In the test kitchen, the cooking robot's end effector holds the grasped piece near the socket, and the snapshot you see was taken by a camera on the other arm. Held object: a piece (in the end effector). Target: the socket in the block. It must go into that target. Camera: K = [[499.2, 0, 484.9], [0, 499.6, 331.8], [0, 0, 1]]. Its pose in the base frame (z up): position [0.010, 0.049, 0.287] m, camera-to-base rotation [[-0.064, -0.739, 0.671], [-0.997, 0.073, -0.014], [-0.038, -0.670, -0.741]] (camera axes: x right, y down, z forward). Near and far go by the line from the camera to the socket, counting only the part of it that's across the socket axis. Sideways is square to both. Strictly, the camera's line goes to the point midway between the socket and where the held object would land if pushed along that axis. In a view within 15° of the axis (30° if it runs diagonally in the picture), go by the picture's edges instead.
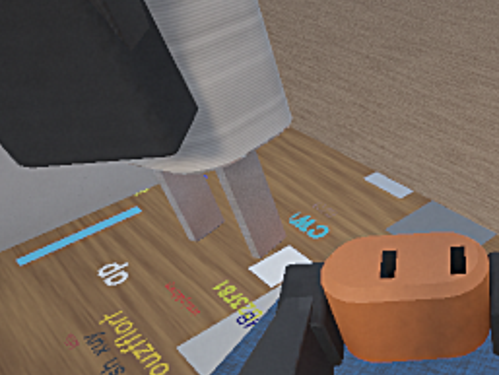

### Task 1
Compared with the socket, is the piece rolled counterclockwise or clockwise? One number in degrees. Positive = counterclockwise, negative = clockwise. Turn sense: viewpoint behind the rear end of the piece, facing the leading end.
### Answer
-25
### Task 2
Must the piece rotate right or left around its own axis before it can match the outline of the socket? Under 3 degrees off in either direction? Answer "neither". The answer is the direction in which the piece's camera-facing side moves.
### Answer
right
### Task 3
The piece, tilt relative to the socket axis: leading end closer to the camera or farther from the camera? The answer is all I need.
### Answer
closer
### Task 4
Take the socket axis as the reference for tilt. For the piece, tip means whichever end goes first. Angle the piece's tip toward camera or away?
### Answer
away
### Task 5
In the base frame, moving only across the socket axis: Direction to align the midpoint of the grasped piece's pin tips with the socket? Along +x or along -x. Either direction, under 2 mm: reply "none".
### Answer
+x
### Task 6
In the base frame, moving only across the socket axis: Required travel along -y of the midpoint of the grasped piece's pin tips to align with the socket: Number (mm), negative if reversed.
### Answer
+28.3
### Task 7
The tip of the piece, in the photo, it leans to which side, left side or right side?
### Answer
left
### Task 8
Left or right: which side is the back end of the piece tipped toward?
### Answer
Right
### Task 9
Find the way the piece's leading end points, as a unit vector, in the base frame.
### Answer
[-0.04, 0.02, -1.00]
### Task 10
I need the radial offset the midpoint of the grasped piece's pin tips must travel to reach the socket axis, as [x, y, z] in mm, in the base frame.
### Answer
[3.6, -28.3, -0.2]
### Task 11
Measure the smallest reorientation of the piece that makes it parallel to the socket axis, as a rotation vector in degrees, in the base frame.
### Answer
[-1, -4, 0]
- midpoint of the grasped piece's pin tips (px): (239, 240)
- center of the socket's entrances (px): (423, 262)
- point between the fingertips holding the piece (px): (164, 59)
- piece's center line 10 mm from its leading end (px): (213, 183)
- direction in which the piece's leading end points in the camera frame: [0.02, 0.70, 0.71]
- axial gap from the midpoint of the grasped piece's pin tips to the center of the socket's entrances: 10.3 mm
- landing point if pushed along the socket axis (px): (262, 286)
